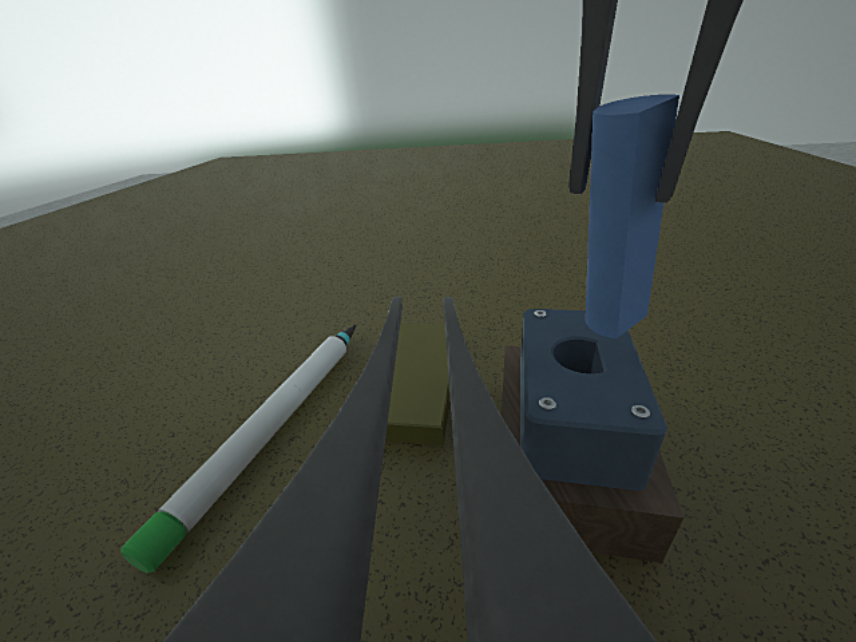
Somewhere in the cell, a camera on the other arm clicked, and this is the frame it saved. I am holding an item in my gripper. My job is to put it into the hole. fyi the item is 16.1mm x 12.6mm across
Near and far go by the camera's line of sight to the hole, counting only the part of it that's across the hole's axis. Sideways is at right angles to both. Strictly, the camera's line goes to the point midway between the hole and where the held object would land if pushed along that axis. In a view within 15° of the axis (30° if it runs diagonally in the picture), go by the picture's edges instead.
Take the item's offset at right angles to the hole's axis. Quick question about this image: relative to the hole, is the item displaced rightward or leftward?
It's displaced rightward.
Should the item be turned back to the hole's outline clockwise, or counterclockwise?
counterclockwise
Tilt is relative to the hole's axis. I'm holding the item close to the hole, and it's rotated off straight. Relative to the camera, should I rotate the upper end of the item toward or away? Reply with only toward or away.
away
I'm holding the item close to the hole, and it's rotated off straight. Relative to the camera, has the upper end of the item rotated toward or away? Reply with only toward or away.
toward
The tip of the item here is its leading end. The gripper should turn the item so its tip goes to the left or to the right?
So the tip goes to the left.
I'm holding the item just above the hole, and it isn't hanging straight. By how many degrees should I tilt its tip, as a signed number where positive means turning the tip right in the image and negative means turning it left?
-5°
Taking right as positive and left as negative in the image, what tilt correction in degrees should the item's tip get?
-5°
